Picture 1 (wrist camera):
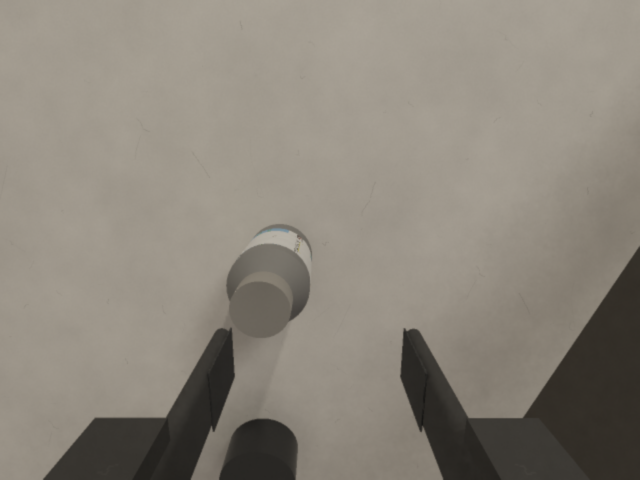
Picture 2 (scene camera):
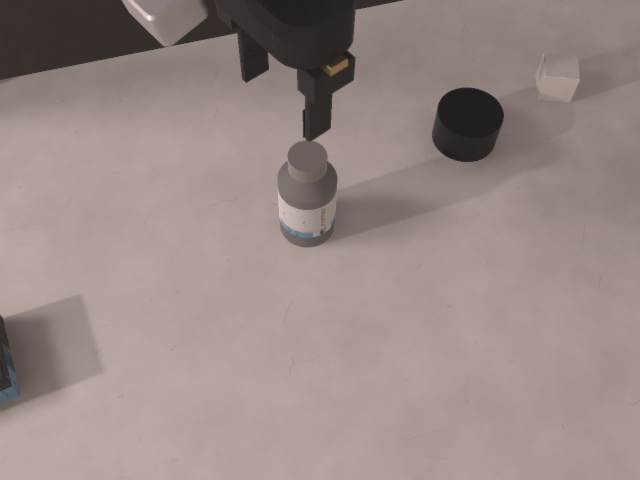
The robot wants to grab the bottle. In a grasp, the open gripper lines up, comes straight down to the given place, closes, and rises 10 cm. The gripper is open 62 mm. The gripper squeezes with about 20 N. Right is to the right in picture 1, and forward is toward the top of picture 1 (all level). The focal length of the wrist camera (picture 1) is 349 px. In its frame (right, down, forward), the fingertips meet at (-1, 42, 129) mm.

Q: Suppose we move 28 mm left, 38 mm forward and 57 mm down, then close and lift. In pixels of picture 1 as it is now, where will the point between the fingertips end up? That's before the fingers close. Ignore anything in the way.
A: (261, 222)

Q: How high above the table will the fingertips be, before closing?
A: 63 mm

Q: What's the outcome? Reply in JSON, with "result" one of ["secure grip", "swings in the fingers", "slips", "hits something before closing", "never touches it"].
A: {"result": "never touches it"}
